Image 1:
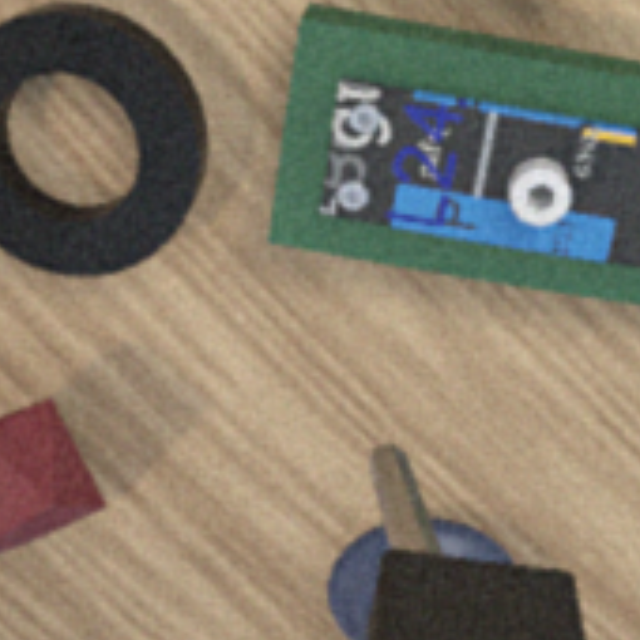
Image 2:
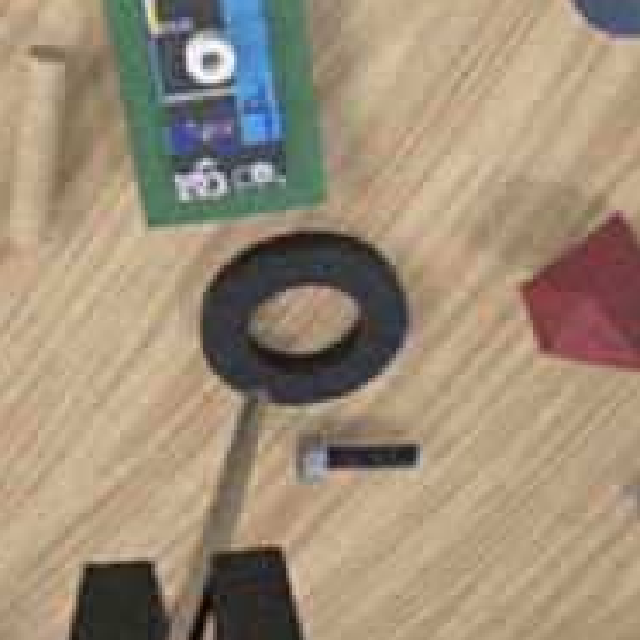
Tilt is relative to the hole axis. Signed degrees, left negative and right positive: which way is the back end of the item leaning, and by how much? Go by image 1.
+11°

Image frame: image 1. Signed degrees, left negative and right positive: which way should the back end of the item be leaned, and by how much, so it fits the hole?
-11°

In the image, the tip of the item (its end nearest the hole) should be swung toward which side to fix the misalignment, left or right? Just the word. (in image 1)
right

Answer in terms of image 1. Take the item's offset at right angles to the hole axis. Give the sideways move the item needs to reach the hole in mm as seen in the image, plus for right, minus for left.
+20.9 mm

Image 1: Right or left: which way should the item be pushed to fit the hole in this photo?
It should be pushed to the right.

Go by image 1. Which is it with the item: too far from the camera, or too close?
Too close to the camera, 3.6 mm.

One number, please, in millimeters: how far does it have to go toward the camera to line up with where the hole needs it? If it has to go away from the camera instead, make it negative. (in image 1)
-3.6 mm

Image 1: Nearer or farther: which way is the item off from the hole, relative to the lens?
Nearer

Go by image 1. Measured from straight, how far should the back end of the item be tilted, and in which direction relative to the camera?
9°, away from the camera

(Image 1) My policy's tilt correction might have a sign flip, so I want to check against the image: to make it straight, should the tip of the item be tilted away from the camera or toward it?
The tip should be tilted toward the camera.
